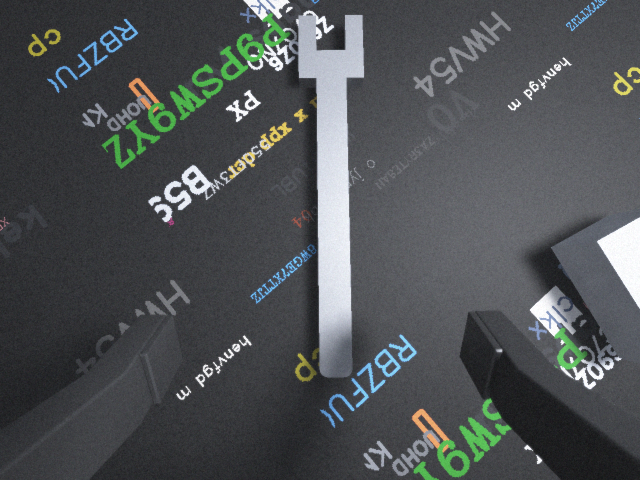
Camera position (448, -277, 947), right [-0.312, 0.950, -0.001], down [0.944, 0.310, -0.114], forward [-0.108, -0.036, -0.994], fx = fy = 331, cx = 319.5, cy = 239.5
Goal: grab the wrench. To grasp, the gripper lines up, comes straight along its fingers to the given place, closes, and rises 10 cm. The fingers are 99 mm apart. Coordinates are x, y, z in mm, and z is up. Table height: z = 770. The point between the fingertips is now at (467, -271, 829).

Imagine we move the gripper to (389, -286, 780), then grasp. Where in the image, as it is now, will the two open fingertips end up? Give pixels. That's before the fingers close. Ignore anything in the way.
(244, 164) and (434, 162)

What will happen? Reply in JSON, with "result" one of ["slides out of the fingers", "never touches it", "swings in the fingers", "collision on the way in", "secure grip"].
{"result": "secure grip"}

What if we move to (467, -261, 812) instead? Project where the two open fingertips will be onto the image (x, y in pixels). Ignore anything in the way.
(219, 338) and (469, 335)

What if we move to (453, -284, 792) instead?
(196, 285) and (409, 282)

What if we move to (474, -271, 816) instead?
(185, 350) and (443, 347)
